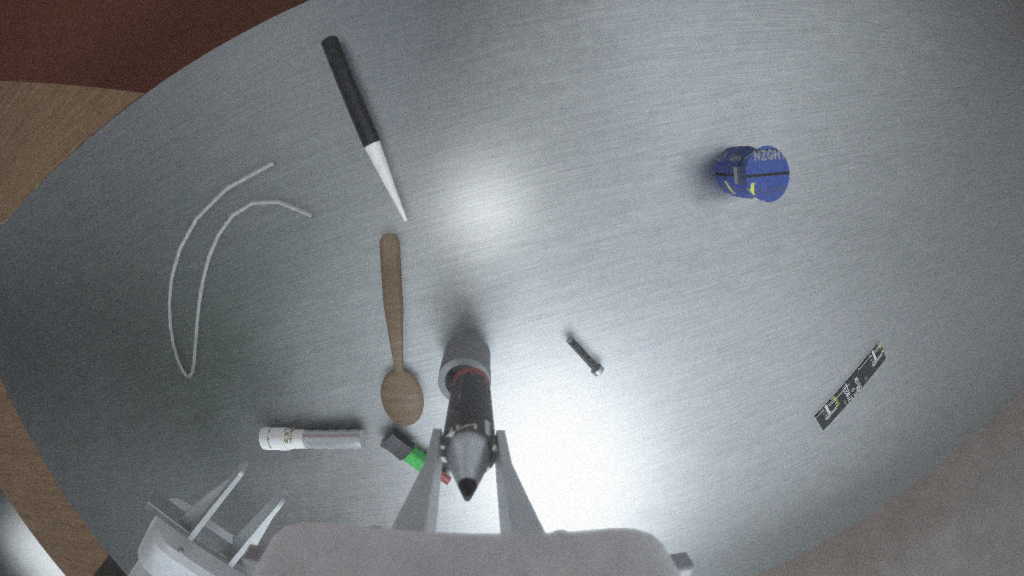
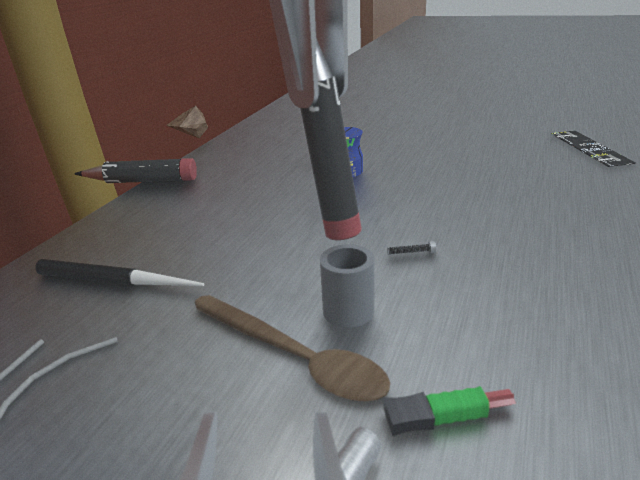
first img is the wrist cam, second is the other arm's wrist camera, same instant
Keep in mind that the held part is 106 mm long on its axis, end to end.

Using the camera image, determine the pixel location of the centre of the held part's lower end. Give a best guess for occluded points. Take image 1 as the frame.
[471, 384]
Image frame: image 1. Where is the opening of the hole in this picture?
[464, 382]
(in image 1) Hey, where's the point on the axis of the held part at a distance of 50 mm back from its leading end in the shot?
[469, 422]
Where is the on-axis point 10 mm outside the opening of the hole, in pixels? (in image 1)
[463, 391]
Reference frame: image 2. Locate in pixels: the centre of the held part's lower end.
[343, 233]
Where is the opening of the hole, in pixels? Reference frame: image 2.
[347, 258]
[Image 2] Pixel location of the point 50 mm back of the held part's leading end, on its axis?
[326, 138]
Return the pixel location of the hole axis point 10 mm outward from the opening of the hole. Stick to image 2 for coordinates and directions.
[346, 241]
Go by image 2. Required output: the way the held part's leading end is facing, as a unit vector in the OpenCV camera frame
[0.19, 0.91, 0.36]
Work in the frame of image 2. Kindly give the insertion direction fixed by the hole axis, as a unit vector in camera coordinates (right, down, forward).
[0.05, 0.87, 0.50]
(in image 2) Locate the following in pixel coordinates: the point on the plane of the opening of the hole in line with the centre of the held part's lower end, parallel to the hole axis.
[344, 252]
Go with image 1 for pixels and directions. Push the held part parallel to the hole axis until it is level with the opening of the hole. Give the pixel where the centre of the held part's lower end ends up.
[471, 374]
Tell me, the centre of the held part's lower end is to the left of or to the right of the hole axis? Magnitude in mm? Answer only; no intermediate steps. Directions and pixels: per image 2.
Left, 1 mm
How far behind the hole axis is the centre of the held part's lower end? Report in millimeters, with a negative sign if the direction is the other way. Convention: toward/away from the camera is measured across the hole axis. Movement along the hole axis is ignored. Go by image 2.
6
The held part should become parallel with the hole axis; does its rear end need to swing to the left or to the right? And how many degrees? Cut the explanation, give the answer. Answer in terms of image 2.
Right, 8°
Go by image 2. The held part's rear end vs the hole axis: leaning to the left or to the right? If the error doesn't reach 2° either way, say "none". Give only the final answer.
Left
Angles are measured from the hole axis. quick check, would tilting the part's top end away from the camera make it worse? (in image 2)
yes
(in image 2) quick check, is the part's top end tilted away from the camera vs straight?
yes
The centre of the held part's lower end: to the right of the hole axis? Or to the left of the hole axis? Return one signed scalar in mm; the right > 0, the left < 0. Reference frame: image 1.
4
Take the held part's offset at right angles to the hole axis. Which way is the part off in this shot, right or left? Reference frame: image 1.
It's off to the right.
